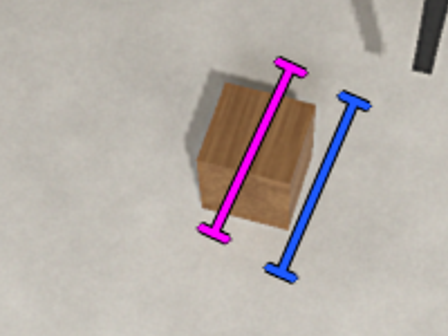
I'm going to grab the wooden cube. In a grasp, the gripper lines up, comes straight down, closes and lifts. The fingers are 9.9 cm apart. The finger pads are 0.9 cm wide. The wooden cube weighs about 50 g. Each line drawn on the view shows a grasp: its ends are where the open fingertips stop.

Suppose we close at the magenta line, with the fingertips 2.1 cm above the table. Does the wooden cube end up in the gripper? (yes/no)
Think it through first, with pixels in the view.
Open fingertips: (213, 233) and (290, 67)
Way in: clear.
The fingers overlap it by 2.3 cm from their tips.
Width at the pads: 4.3 cm
Once gripped, the pads press on it head-on.
Weight: about 50 g
Center of mass: (257, 157), 0.4 cm horizontally from the middle of where it's gripped
The pads can hold that.
Answer: yes
